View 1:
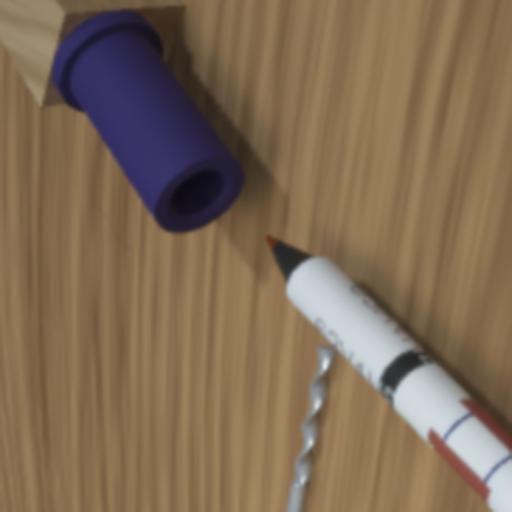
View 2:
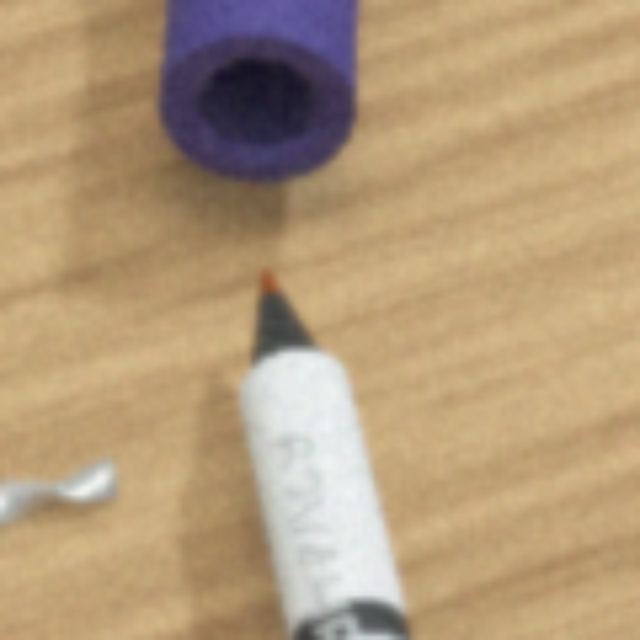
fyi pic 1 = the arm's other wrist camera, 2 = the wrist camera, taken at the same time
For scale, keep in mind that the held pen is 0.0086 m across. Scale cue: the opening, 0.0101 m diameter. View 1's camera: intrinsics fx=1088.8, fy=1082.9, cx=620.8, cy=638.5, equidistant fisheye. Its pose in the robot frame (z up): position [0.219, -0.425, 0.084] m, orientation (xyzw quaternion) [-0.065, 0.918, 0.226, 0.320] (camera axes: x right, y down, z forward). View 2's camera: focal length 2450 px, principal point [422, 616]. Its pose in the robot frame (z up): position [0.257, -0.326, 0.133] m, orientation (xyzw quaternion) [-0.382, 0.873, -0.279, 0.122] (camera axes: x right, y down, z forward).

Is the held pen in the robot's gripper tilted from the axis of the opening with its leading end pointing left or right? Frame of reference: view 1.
left
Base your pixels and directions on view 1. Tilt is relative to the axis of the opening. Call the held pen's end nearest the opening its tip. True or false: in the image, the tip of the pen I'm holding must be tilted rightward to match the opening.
True
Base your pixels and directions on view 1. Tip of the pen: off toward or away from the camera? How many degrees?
Away, 10°
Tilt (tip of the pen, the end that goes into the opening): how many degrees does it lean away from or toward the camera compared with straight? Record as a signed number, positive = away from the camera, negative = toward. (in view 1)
10°
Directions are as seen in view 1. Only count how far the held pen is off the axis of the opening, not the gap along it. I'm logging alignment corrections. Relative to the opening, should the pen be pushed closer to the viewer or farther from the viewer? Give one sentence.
It should be pushed closer to the viewer.
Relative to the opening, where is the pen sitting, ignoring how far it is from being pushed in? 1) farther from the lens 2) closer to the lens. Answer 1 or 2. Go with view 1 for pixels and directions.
1
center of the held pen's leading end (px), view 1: [267, 237]
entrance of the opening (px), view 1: [199, 196]
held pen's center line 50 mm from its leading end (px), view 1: [455, 426]
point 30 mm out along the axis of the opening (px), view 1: [288, 321]
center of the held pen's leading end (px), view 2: [265, 273]
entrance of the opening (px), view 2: [257, 111]
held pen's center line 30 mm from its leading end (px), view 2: [331, 553]
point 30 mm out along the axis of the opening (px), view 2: [243, 385]
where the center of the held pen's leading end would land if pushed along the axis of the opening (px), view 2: [270, 163]
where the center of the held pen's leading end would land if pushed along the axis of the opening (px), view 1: [231, 187]
